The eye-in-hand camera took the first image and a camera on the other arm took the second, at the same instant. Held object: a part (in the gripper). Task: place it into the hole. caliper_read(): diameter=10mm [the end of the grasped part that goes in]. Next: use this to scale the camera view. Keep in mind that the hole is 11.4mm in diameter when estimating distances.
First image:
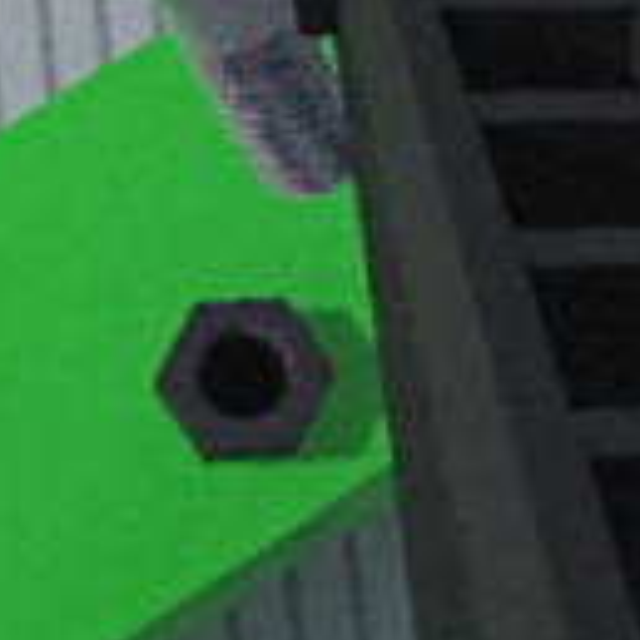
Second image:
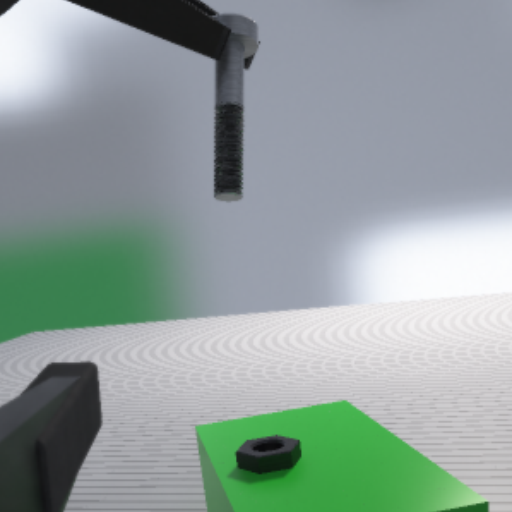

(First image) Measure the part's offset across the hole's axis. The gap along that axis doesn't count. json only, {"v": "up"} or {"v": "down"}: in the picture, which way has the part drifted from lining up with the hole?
{"v": "down"}

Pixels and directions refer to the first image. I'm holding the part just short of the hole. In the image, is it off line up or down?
down

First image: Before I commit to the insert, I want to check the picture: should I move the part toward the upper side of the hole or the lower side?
Move it toward the upper side in the picture.

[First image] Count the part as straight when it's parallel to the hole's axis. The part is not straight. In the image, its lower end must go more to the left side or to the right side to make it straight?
left

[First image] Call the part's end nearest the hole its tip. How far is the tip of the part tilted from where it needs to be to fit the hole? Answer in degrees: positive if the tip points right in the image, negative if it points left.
+16°
